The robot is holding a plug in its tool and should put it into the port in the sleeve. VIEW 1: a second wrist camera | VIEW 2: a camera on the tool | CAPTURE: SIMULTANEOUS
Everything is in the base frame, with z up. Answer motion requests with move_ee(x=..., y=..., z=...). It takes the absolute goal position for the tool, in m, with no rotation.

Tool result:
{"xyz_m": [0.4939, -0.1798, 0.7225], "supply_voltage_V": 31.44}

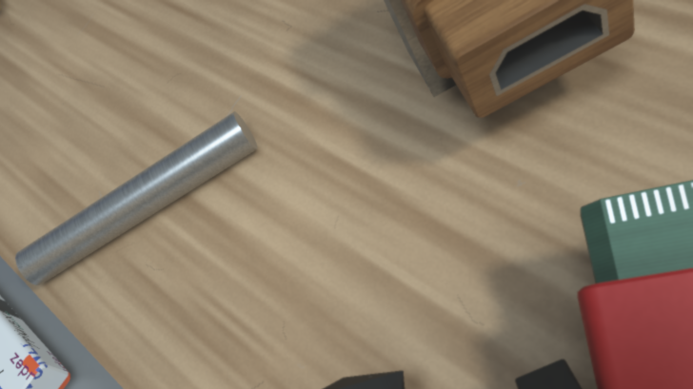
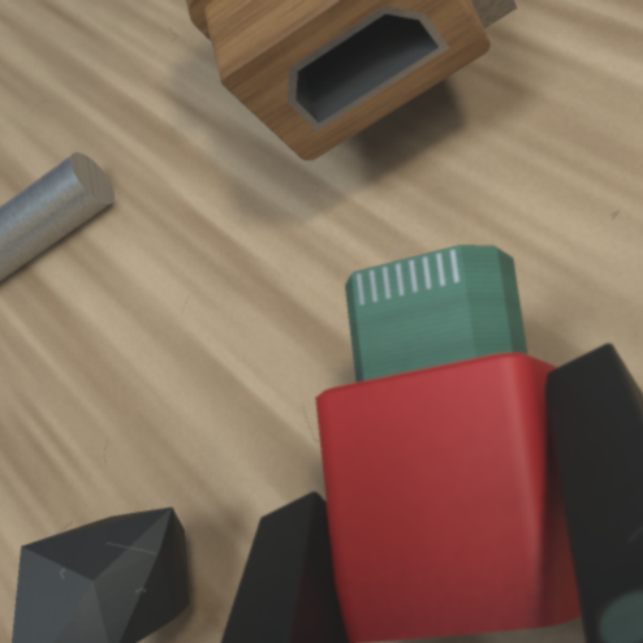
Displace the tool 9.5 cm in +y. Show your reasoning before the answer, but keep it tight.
Now at [0.4939, -0.1798, 0.7225]
Move by [0.0000, 0.0950, 0.0000]
x: 0.4939 + 0.0000 = 0.4939
y: -0.1798 + 0.0950 = -0.0848
z: 0.7225 + 0.0000 = 0.7225
Answer: move_ee(x=0.4939, y=-0.0848, z=0.7225)
